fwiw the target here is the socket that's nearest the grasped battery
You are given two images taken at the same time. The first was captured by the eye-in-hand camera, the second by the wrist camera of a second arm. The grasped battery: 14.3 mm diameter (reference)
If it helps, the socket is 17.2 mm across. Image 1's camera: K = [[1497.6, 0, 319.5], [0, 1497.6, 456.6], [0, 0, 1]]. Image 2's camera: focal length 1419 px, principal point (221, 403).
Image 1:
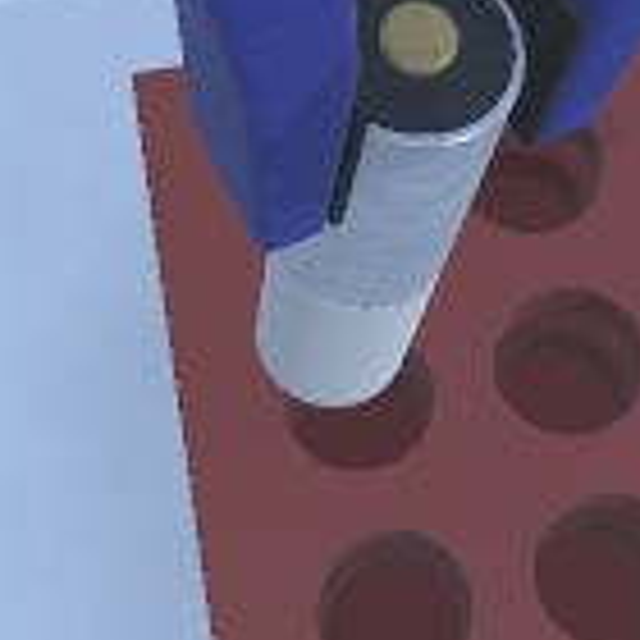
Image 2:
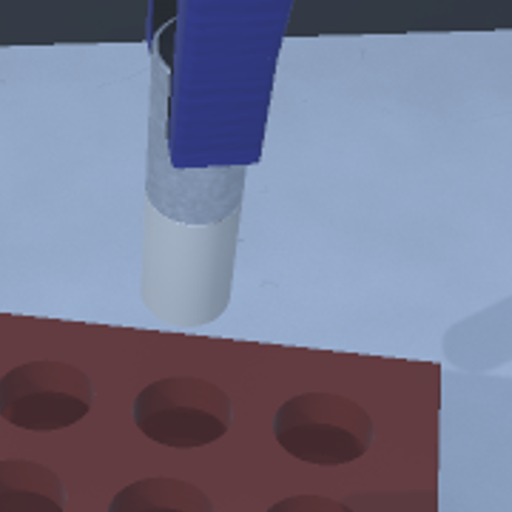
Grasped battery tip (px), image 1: (330, 337)
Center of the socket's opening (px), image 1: (357, 395)
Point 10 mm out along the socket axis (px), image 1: (355, 370)
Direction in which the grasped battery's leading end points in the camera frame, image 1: [-0.10, 0.30, 0.95]
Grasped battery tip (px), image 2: (185, 293)
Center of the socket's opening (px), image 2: (183, 411)
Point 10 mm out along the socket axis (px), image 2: (184, 368)
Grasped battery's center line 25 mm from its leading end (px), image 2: (195, 181)
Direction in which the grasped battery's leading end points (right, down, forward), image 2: [-0.08, 0.58, 0.81]
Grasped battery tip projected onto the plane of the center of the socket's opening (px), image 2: (182, 401)
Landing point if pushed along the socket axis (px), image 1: (338, 403)
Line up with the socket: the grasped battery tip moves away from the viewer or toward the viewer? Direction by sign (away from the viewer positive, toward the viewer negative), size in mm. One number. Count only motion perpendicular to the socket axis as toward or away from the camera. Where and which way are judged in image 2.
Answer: -2
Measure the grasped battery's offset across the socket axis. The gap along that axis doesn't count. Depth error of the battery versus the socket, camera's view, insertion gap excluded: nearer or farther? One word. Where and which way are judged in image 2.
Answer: farther
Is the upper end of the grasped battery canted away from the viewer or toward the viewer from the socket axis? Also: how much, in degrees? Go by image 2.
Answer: Toward, 9°
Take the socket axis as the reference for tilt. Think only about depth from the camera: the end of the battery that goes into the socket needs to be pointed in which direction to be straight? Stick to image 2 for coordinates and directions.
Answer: Toward the camera
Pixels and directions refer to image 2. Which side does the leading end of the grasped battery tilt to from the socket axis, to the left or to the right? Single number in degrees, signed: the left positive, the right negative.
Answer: 2
